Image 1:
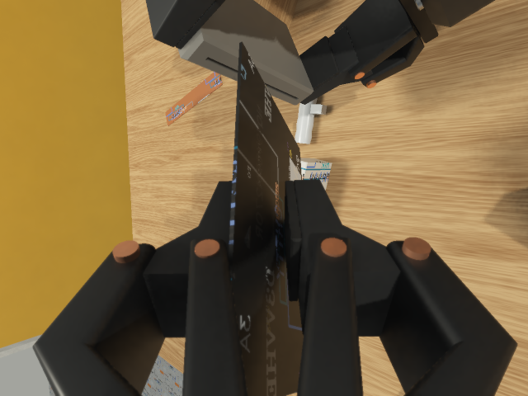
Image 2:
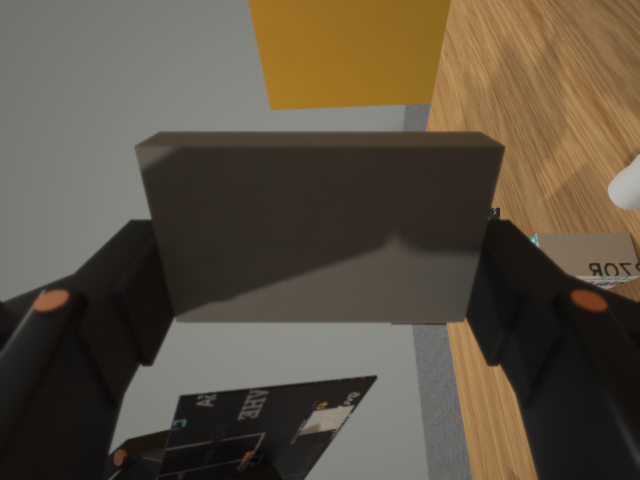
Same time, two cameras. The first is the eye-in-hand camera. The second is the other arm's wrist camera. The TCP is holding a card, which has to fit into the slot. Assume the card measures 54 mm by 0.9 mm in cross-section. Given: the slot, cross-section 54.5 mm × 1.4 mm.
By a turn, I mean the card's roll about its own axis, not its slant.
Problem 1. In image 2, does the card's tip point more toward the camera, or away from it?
toward
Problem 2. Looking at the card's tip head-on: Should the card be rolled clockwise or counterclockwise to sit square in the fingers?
counterclockwise
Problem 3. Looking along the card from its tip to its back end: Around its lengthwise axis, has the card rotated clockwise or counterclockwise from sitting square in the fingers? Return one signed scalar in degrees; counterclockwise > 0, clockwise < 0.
-21.9
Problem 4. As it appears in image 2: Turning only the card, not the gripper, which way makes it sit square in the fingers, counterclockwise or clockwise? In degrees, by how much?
21.9 deg counterclockwise
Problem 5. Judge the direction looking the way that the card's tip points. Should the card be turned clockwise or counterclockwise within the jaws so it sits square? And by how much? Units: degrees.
21.9 deg clockwise
